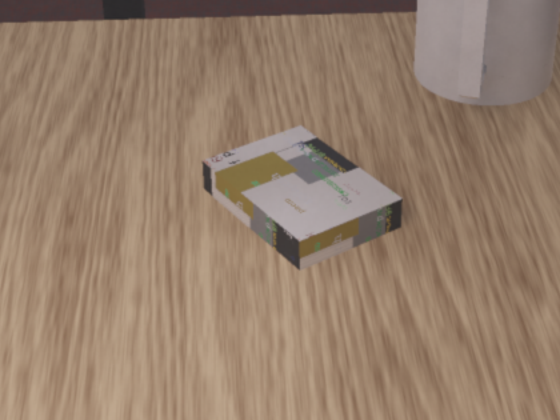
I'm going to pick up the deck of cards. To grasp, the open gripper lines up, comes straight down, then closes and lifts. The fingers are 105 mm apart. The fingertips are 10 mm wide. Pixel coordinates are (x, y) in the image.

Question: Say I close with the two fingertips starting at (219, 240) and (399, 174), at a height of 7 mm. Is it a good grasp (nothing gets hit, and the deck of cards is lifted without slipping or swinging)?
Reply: Yes.
